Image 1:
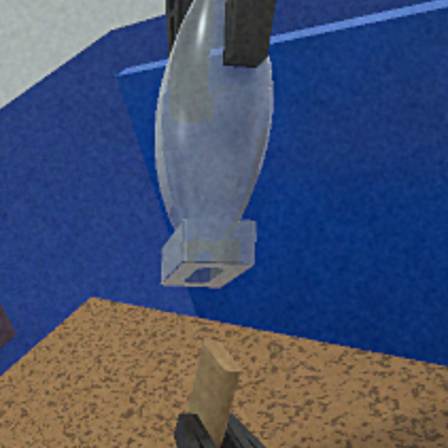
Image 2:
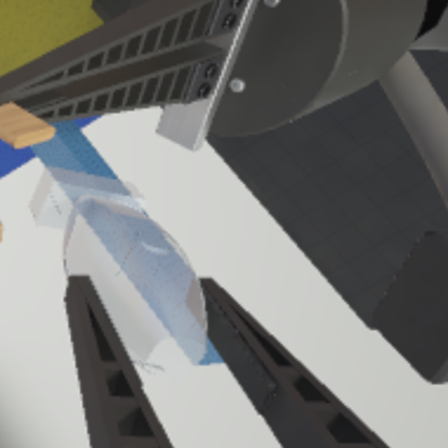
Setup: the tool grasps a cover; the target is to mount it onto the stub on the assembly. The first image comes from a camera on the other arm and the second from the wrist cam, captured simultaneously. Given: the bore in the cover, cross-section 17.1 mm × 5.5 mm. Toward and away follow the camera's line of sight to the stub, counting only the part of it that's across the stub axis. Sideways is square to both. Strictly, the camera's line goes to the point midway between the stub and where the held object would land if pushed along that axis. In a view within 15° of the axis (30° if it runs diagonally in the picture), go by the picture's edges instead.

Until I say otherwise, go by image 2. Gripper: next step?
Tilt the cover's back end 14° up in the image and 29° away from the camera, pivoting on its leading end. Twist it 10° counterclockwise, as seen from its back end. Shift the cover 6.5 mm up in the image and 4.8 mm toward the camera. Then push it straight on.

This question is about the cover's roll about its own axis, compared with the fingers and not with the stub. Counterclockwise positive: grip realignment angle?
+12°

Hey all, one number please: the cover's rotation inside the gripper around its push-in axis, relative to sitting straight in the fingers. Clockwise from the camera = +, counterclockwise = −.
12°
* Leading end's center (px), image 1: [203, 275]
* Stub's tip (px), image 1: [221, 354]
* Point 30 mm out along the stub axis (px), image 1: [252, 228]
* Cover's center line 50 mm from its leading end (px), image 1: [213, 56]
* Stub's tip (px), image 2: [35, 137]
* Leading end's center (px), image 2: [80, 195]
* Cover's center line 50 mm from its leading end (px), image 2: [150, 315]
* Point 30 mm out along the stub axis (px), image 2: [119, 190]
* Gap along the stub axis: 19.4 mm
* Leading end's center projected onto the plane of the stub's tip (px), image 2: [29, 161]
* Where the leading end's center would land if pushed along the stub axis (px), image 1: [186, 354]
